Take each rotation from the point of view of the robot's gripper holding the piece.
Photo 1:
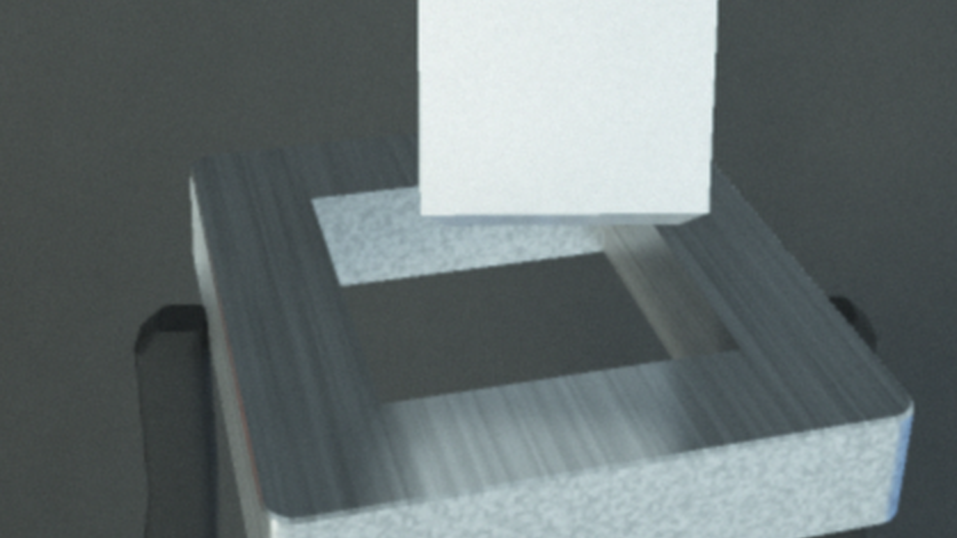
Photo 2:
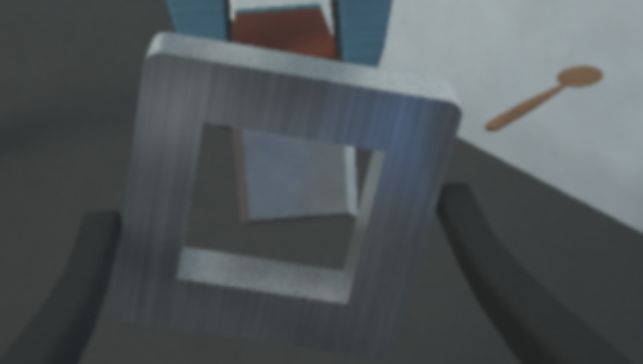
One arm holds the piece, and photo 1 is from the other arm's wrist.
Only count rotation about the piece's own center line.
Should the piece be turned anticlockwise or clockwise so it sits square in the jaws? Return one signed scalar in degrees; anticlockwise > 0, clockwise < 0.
14
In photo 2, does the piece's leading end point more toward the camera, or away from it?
away
